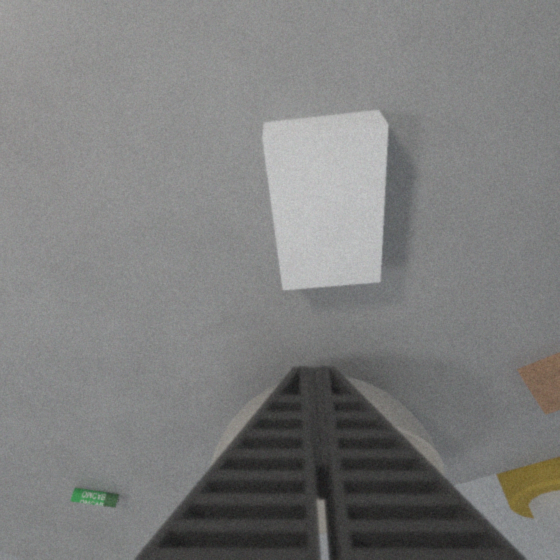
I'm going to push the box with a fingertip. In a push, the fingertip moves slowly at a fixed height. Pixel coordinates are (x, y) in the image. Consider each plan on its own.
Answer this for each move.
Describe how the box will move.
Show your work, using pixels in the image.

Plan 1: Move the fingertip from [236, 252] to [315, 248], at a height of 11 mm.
Center of mass: [326, 208]
Looking along the push, its line passes 29 mm right of the center of mass.
Pushing on the right turns it counterclockwise.
Answer: It slides, and turns counterclockwise by about 30° (seen from above).

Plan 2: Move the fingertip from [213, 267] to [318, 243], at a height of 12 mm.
Center of mass: [326, 208]
Looking along the push, its line passes 23 mm right of the center of mass.
Pushing on the right turns it counterclockwise.
Answer: It slides, and turns counterclockwise by about 25° (seen from above).

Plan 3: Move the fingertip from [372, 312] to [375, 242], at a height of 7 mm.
Center of mass: [326, 208]
Looking along the push, its line passes 30 mm right of the center of mass.
Pushing on the right turns it counterclockwise.
Answer: It slides, and turns counterclockwise by about 10° (seen from above).

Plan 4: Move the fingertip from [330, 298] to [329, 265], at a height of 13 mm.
Center of mass: [326, 208]
The line of the push goes through the center of mass.
That leaves almost no lever to turn it.
Answer: It slides along with almost no turn.
